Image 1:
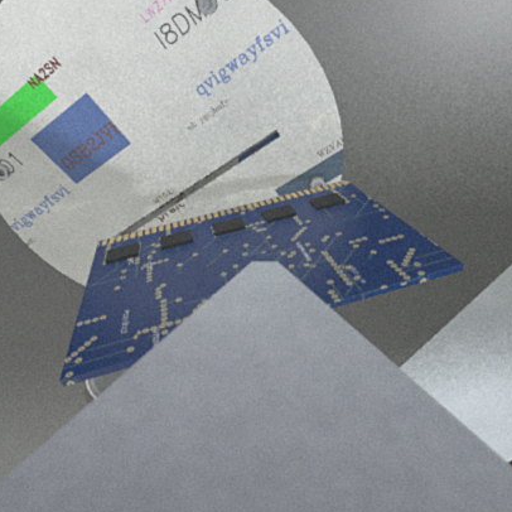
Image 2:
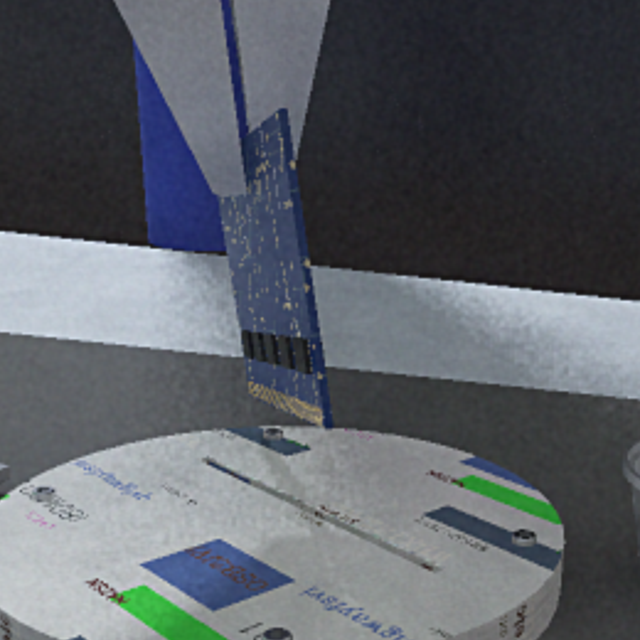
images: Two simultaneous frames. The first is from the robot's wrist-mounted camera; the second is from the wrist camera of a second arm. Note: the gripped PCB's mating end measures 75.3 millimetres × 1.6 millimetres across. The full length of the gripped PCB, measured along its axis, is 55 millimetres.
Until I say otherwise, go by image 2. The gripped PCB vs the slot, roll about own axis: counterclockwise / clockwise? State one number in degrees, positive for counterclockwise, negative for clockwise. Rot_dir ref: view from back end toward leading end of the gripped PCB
-24
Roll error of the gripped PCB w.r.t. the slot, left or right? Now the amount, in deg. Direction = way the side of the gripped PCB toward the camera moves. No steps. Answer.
24 deg left
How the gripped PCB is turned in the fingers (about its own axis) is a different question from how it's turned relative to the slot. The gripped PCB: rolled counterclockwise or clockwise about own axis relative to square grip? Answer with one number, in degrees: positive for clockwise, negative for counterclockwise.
-9
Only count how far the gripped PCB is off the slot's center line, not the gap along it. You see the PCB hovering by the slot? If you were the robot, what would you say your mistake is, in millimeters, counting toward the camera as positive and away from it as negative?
-15.6 mm
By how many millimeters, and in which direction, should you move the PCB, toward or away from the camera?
15.6 mm toward the camera
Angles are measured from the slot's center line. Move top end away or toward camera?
toward
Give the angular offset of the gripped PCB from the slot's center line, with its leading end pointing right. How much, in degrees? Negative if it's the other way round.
8
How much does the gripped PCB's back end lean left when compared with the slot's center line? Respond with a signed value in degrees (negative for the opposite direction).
8
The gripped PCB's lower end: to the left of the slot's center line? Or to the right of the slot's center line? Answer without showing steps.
Left
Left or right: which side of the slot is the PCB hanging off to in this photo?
left
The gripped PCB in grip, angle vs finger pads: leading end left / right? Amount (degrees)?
1 deg right
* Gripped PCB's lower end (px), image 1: (227, 211)
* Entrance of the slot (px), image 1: (181, 197)
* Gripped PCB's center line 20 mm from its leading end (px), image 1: (240, 240)
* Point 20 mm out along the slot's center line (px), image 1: (173, 228)
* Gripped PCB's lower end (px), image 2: (285, 410)
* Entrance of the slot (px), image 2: (308, 507)
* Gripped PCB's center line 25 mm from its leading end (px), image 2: (267, 290)
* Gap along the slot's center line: 16.0 mm
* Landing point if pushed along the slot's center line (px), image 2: (287, 480)
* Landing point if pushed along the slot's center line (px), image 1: (228, 187)
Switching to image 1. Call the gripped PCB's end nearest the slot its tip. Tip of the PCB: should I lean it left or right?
Right.
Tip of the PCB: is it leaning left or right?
Left.
